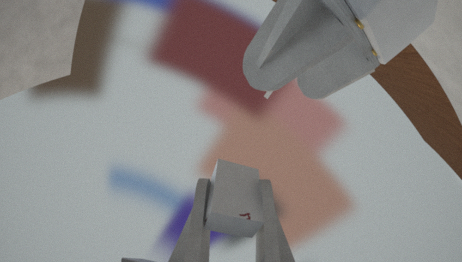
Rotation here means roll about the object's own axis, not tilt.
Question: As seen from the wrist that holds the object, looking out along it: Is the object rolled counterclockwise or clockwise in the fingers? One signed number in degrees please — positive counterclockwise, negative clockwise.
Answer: -18

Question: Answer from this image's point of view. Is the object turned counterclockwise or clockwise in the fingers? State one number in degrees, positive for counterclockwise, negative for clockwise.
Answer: -18
